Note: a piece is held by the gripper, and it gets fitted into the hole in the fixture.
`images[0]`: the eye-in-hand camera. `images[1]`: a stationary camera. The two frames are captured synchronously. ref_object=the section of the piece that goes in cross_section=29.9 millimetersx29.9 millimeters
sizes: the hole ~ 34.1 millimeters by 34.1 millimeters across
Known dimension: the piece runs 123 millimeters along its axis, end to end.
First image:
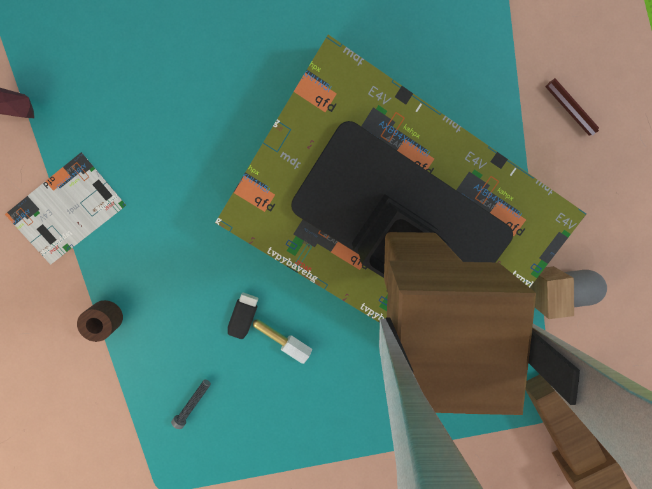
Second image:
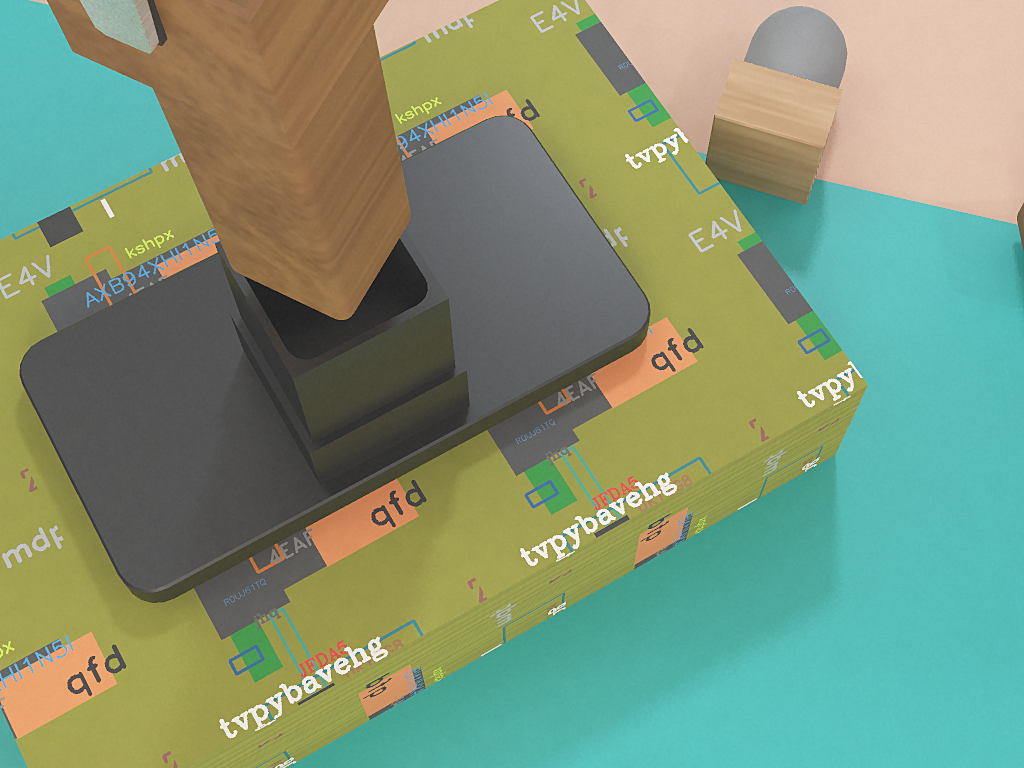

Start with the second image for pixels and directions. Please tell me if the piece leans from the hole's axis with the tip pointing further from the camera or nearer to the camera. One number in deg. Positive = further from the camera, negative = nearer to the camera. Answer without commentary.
+1
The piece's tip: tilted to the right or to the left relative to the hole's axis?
right
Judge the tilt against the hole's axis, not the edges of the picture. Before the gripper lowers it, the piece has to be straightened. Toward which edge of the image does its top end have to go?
Right
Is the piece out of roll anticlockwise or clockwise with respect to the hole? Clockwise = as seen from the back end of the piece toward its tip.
anticlockwise
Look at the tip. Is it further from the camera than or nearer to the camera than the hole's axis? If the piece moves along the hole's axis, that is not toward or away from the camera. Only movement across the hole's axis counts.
further
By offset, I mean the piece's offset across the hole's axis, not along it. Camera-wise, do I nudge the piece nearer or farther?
nearer
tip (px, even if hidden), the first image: (410, 257)
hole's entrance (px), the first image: (405, 254)
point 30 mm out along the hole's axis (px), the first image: (415, 269)
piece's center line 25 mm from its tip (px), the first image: (417, 269)
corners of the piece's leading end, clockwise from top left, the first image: (387, 233), (436, 234), (433, 281), (385, 280)
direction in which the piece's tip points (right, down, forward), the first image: [0.03, -0.22, 0.98]
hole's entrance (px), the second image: (330, 270)
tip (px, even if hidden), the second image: (321, 240)
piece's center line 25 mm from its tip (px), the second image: (303, 183)
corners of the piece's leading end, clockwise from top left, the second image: (298, 163), (410, 214), (345, 320), (232, 267)
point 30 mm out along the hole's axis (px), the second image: (314, 201)
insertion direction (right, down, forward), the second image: [0.01, 0.41, 0.91]
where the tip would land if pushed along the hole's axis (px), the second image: (327, 265)
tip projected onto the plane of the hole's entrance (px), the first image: (407, 252)
